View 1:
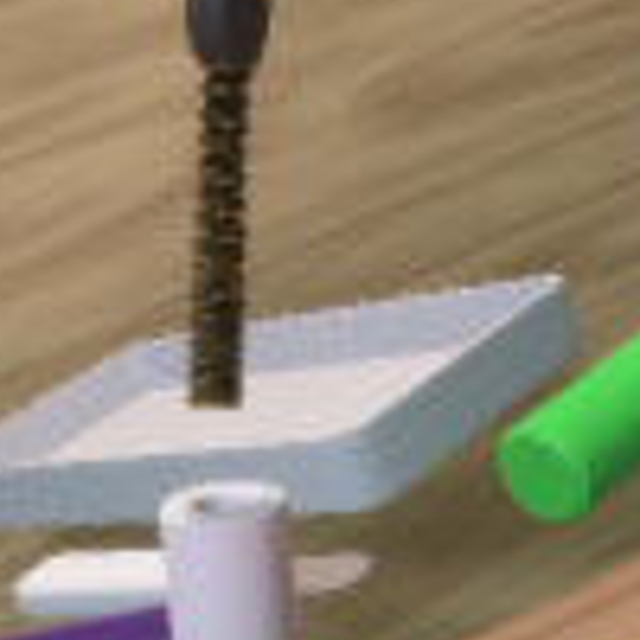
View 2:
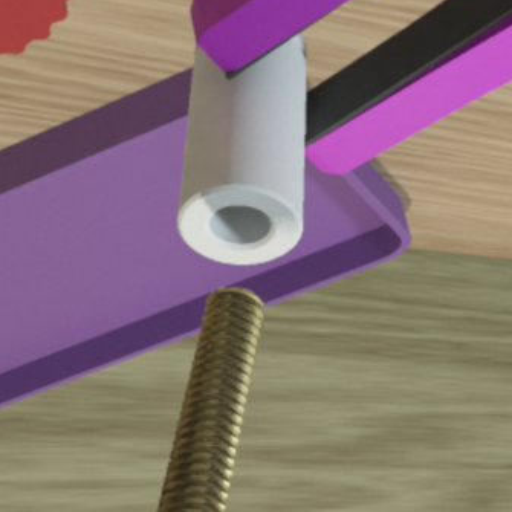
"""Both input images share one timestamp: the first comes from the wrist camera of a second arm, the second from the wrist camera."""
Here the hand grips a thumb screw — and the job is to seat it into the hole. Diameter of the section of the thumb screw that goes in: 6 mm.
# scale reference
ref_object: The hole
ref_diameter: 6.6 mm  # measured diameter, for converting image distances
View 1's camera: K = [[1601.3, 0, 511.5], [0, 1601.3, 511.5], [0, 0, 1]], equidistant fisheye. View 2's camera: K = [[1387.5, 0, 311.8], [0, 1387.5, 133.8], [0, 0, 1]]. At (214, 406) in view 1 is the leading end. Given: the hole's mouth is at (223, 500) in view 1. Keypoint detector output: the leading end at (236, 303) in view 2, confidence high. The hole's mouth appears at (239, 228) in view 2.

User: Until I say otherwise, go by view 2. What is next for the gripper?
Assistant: Tilt the thumb screw's tail end 7° right, pivoting on its leading end. Then push it straight in.
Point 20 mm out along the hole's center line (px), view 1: (206, 303)
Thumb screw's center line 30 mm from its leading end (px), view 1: (225, 97)
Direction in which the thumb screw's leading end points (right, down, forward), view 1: [-0.06, 0.97, 0.23]
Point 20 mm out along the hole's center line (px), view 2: (229, 392)
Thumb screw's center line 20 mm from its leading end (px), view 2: (196, 481)
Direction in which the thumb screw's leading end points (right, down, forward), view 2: [0.14, -0.72, 0.68]
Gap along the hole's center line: 10 mm
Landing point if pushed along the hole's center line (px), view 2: (241, 227)
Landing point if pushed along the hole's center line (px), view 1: (223, 501)
